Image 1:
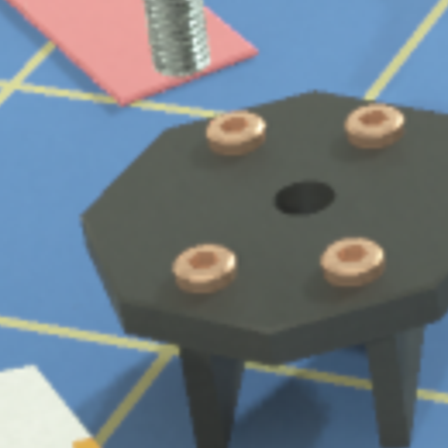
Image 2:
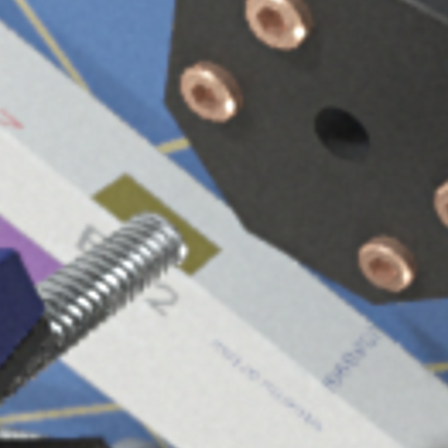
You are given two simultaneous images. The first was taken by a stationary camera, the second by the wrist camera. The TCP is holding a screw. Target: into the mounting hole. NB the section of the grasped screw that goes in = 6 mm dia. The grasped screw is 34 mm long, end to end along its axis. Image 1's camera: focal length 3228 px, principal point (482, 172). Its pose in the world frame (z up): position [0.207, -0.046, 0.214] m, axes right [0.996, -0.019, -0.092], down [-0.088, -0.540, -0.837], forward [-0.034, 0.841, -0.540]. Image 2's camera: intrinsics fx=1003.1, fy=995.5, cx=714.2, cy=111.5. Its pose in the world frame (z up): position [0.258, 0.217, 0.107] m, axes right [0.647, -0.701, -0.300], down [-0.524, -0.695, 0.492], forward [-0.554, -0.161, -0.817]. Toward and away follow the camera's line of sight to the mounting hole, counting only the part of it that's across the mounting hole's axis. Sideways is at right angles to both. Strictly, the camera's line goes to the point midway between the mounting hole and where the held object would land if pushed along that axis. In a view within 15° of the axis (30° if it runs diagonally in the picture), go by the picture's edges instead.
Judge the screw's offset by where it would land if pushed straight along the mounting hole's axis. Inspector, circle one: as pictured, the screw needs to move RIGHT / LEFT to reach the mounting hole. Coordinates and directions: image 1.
Right

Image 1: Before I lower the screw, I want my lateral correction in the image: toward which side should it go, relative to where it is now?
The right.

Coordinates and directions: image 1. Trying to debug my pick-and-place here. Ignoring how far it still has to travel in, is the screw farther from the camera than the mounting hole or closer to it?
Farther

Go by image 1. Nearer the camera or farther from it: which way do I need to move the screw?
Nearer the camera.
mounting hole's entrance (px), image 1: (304, 198)
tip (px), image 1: (181, 63)
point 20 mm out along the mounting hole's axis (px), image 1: (279, 26)
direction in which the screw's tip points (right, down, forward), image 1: [0.07, 0.85, 0.52]
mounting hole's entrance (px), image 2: (342, 134)
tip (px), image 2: (160, 237)
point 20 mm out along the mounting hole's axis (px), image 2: (194, 258)
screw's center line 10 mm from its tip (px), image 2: (69, 305)
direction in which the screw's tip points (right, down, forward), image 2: [0.30, -0.47, 0.83]
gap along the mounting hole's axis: 14.2 mm
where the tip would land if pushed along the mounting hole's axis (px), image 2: (263, 156)
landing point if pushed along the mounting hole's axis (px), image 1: (201, 183)

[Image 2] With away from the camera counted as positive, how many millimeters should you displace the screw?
-11.1 mm

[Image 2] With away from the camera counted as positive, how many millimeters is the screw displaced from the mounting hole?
11.1 mm
